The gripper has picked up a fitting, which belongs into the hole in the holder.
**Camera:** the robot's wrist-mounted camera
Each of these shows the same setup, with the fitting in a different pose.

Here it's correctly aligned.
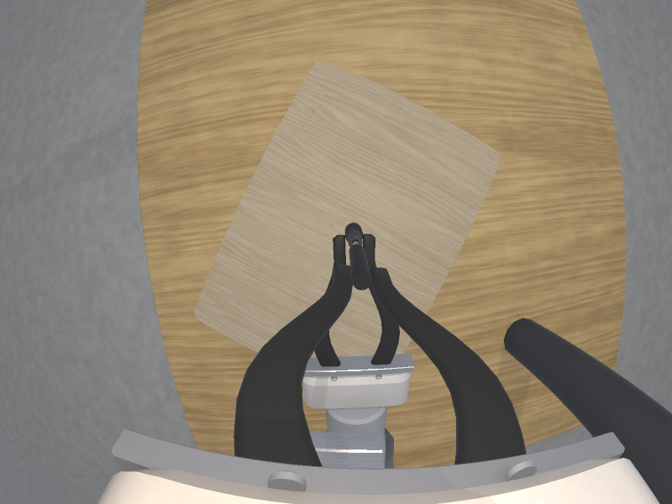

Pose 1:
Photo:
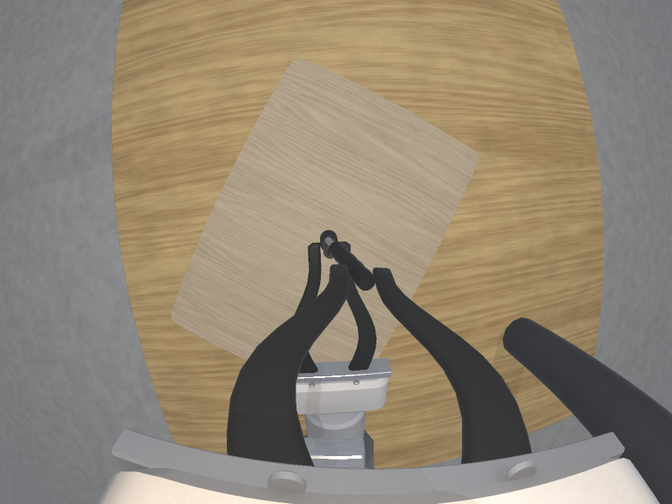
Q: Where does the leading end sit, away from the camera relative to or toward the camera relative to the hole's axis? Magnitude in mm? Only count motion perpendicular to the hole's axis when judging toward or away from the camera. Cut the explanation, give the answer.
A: 7.4 mm toward
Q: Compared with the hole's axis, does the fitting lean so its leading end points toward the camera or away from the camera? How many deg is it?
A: 5° toward
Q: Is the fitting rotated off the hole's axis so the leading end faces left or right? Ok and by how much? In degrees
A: 15° left
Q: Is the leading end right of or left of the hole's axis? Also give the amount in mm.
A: 0.5 mm left
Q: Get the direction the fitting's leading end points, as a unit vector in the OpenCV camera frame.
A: [-0.33, -0.36, 0.87]

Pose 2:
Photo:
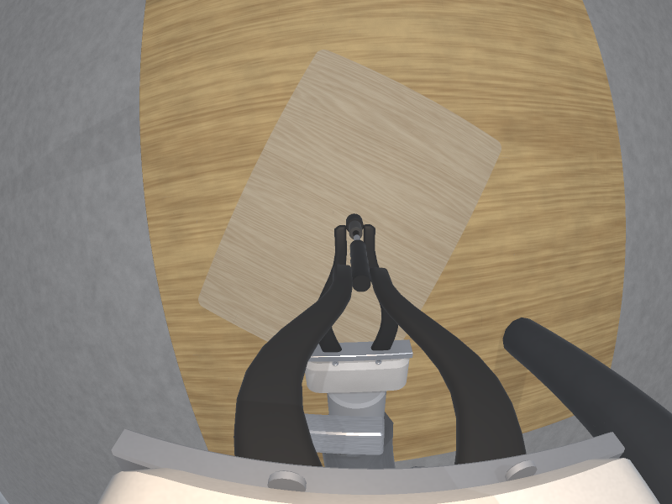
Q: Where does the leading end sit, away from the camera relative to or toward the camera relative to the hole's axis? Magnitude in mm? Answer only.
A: 1.2 mm toward
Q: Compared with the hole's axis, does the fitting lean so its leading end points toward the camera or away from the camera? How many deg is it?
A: 3° toward
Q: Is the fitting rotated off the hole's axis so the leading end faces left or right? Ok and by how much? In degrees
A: 1° right
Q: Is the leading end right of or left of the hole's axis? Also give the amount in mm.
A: 0.2 mm right
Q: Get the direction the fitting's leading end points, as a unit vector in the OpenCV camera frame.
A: [0.02, -0.40, 0.92]

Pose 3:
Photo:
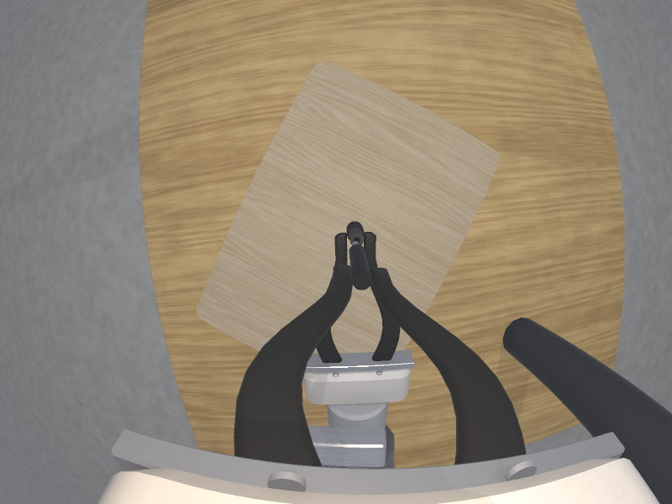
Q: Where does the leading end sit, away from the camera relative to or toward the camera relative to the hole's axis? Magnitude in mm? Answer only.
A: 0.3 mm toward
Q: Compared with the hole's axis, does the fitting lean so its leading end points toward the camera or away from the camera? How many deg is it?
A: 0°
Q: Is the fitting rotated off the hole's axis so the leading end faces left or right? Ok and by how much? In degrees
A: 0°
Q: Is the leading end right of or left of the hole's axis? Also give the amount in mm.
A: 1.0 mm left
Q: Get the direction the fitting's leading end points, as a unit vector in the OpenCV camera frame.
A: [0.01, -0.31, 0.95]

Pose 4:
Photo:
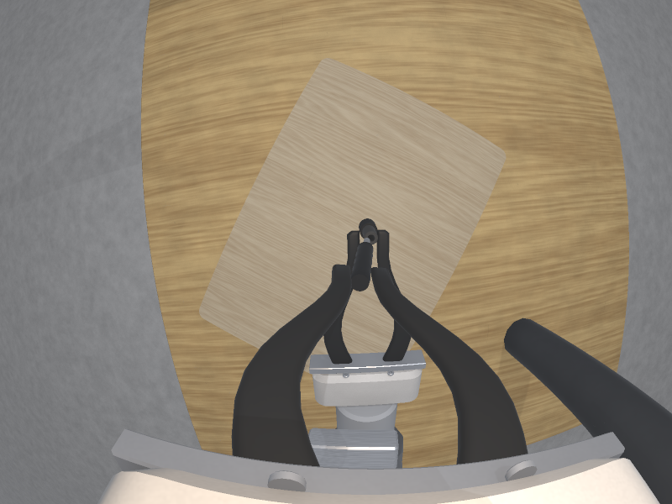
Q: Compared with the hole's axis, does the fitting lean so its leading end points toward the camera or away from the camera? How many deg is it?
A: 0°
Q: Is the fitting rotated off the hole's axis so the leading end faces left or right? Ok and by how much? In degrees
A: 8° right
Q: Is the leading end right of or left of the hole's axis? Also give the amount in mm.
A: 2.7 mm left
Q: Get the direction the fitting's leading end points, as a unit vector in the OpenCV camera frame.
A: [0.14, -0.36, 0.92]

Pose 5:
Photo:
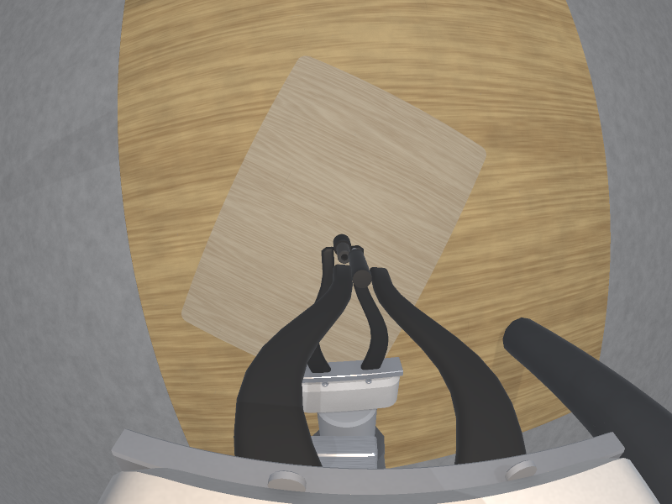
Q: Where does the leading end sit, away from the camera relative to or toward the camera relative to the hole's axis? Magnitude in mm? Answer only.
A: 2.6 mm toward
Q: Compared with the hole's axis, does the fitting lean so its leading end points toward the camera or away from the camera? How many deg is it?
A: 8° away
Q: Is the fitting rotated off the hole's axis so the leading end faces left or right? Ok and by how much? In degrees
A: 0°
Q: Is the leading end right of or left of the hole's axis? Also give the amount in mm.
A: 6.3 mm right
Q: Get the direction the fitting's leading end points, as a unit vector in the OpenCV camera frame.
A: [-0.01, -0.22, 0.98]

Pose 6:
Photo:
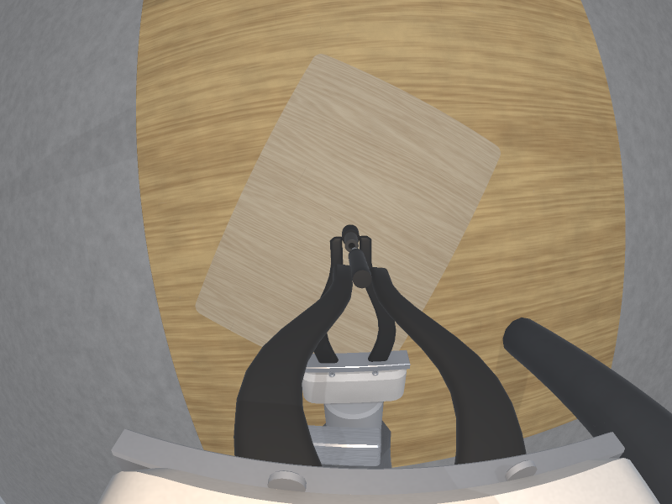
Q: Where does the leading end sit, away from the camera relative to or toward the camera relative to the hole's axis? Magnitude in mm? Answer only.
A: 0.8 mm away
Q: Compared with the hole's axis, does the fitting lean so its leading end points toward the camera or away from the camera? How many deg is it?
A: 7° away
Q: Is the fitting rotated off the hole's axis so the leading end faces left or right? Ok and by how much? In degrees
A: 2° left
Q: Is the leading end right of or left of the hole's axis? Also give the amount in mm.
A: 1.4 mm right
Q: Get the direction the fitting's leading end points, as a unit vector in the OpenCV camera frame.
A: [0.00, -0.23, 0.97]

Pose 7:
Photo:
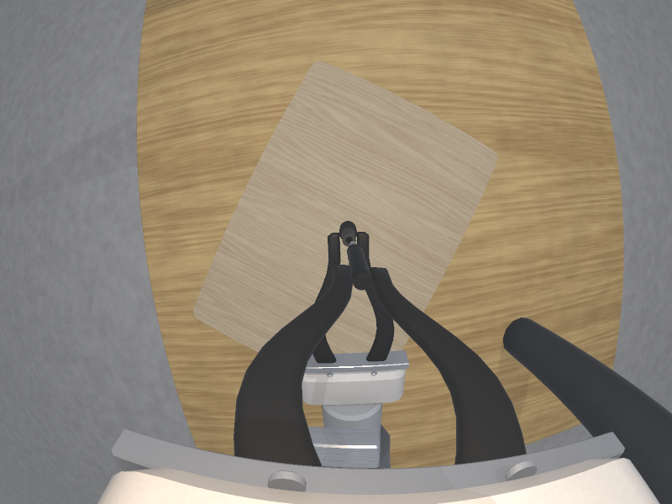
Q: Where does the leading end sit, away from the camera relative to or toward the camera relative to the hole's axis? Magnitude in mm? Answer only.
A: 0.4 mm away
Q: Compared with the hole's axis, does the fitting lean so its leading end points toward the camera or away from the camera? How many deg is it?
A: 1° toward
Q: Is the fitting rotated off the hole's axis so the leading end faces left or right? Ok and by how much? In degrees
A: 2° left
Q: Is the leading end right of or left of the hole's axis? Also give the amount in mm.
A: 1.9 mm right
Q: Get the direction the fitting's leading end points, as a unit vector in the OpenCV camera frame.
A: [-0.02, -0.31, 0.95]
